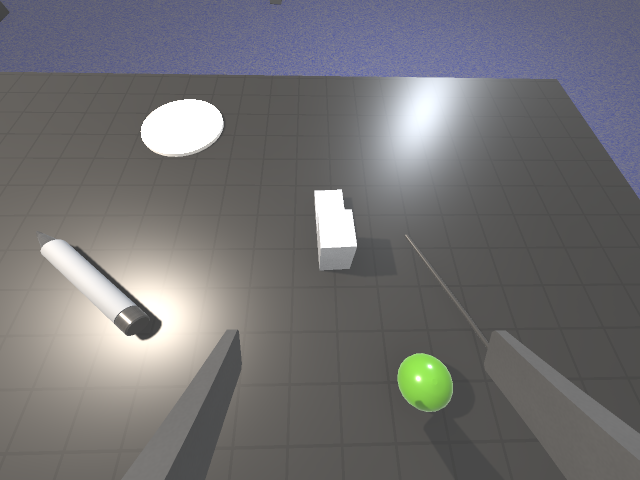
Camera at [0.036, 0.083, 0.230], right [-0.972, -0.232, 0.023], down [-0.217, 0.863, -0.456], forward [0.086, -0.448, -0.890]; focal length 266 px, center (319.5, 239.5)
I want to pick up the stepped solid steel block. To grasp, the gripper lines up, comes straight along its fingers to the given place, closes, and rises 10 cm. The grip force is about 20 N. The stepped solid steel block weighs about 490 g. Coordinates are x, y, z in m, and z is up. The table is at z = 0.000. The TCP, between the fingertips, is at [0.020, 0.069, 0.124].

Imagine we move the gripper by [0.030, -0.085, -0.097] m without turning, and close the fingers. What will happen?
It's held firmly, and lifts cleanly.

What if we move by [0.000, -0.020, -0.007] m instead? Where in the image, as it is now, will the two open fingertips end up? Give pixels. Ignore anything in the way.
[261, 301] and [475, 302]

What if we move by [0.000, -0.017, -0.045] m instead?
[271, 323] and [438, 324]
